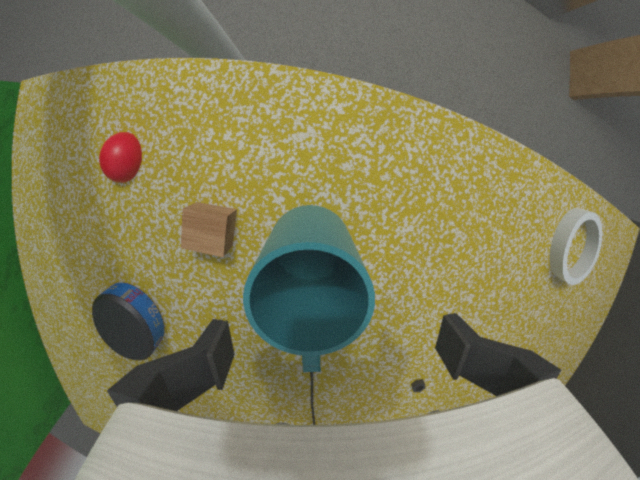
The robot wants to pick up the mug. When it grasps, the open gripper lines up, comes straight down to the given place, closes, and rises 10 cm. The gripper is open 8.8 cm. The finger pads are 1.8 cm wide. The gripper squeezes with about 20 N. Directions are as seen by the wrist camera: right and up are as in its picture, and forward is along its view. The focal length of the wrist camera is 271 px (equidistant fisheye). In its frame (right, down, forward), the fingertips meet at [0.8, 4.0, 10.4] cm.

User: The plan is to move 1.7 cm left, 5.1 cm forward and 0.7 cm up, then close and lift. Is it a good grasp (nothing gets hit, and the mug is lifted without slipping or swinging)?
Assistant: Yes

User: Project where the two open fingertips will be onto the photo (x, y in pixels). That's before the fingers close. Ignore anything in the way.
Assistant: [230, 294] and [377, 294]

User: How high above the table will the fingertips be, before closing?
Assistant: 7.9 cm
